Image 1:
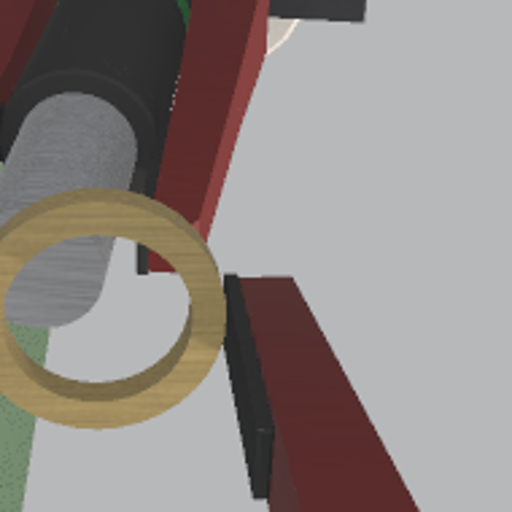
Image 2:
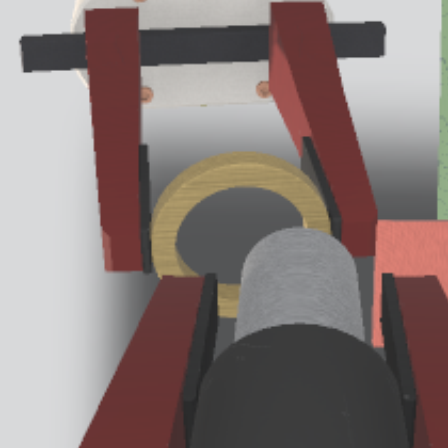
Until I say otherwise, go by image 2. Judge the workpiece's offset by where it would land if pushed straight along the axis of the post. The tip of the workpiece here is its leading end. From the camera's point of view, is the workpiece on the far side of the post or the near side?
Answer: The near side
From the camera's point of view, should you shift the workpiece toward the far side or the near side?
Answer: The far side
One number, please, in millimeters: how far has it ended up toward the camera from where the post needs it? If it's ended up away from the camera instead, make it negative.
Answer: +1.2 mm
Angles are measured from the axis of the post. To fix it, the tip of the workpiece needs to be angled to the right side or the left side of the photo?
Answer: It needs to be angled to the left side.
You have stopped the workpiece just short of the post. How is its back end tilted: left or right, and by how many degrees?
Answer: Left, 10°
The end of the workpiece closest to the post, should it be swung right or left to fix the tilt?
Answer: It should be swung left.
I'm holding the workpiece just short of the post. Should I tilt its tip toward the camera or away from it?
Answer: Toward the camera.
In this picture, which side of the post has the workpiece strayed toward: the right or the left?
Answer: It has strayed toward the left.
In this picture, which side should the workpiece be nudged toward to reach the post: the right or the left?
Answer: It should be nudged toward the right.
